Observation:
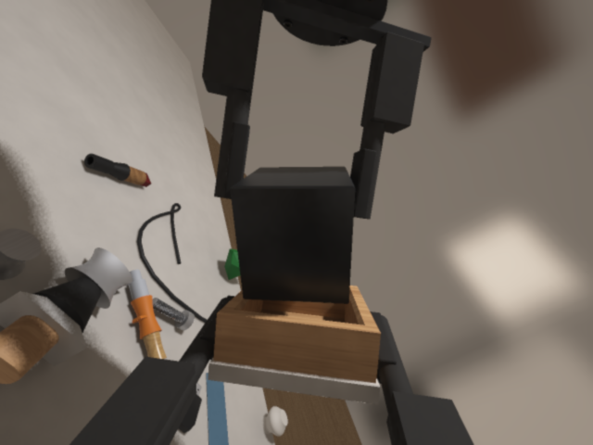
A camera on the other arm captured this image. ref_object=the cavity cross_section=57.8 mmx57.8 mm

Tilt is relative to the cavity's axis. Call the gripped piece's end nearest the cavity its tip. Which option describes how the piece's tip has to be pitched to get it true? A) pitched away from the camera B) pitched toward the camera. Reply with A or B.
B
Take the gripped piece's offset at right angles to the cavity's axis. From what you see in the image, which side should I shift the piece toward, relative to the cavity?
The right
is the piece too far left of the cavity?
yes
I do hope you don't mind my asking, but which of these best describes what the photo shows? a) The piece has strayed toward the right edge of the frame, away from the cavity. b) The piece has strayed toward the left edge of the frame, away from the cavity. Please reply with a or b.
b
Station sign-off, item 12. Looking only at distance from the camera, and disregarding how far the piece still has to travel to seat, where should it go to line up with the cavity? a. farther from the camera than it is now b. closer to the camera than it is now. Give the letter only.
b
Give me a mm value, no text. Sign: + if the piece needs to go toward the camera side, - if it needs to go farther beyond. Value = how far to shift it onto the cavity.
5.9
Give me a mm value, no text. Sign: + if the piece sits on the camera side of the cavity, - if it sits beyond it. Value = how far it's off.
-5.9
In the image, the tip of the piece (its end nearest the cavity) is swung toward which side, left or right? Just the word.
right
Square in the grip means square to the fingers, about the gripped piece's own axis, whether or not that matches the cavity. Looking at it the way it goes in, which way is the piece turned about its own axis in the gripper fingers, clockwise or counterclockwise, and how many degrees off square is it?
15° clockwise
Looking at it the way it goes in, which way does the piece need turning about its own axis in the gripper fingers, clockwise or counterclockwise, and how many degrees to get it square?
15° counterclockwise
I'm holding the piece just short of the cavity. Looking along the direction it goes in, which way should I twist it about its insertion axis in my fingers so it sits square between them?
Counterclockwise
